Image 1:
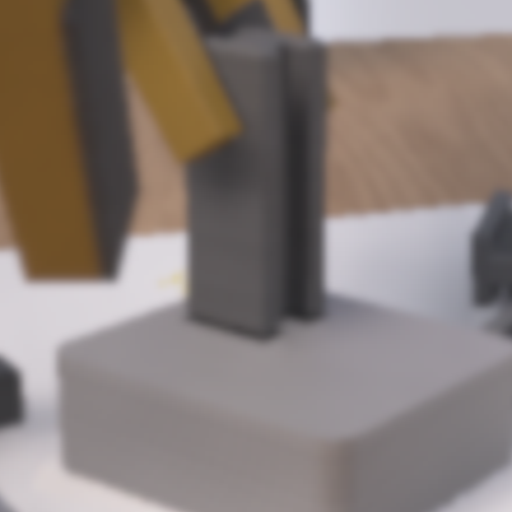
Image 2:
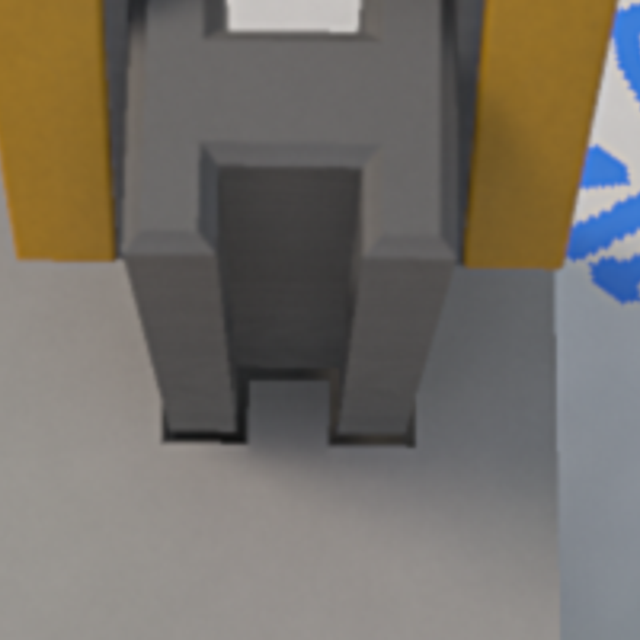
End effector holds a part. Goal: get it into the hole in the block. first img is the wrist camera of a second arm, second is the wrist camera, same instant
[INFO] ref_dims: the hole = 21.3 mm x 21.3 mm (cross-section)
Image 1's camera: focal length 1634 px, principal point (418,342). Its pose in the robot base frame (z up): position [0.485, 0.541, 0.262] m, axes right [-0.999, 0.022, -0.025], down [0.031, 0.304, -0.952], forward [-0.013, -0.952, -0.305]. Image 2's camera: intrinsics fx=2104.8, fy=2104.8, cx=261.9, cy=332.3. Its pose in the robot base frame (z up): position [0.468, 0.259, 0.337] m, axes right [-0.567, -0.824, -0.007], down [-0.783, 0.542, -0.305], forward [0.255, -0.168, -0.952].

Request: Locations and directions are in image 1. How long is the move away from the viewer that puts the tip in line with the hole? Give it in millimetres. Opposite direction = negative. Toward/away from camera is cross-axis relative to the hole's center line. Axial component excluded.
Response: 0.1
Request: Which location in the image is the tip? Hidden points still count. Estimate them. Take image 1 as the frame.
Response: (256,316)
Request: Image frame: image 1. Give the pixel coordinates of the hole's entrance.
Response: (256,317)
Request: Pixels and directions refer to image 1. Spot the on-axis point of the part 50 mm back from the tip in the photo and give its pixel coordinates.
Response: (256,67)
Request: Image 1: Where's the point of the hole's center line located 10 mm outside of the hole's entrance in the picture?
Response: (256,269)
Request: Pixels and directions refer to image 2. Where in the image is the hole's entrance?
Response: (290,321)
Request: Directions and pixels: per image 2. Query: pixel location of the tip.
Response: (288,321)
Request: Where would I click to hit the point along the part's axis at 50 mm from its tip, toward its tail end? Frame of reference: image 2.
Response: (291,123)
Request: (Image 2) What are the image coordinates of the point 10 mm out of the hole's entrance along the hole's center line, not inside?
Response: (290,291)
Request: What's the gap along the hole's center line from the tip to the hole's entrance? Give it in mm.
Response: 0.2 mm
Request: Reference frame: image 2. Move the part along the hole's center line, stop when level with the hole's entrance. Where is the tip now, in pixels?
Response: (288,322)
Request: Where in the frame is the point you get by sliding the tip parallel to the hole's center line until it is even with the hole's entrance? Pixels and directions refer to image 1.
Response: (256,317)
